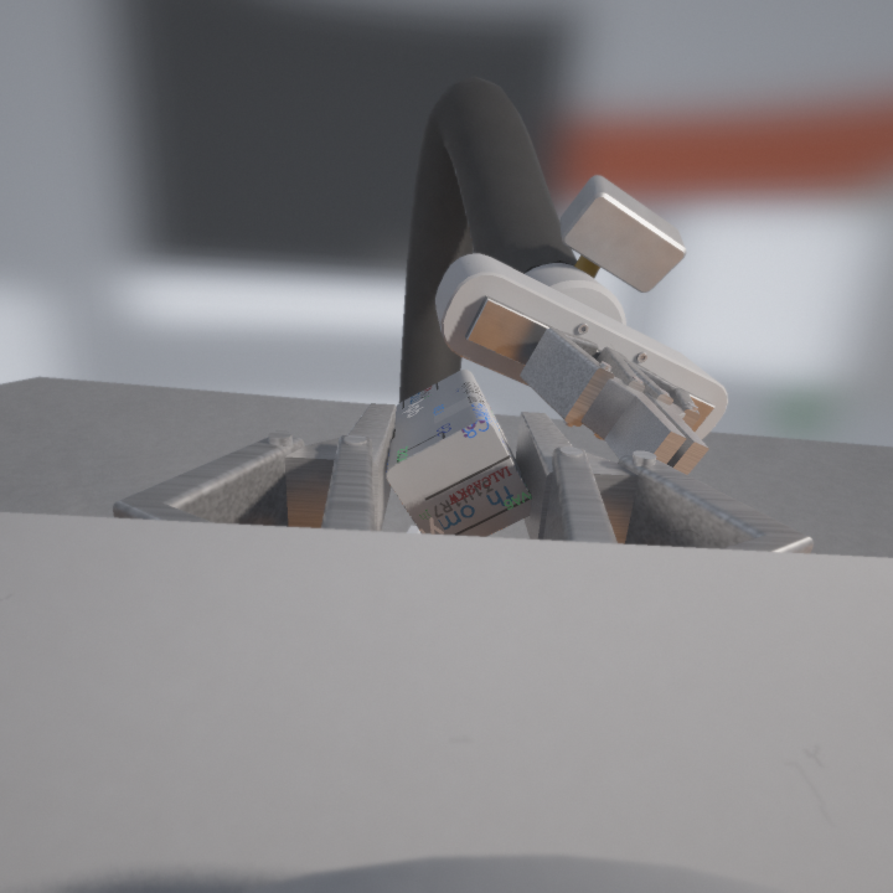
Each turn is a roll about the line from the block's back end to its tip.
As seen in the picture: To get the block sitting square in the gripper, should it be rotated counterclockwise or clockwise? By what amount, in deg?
Clockwise, 32°
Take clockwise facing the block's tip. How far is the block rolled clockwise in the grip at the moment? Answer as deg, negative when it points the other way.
32
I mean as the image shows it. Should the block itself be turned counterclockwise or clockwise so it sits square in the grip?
Clockwise
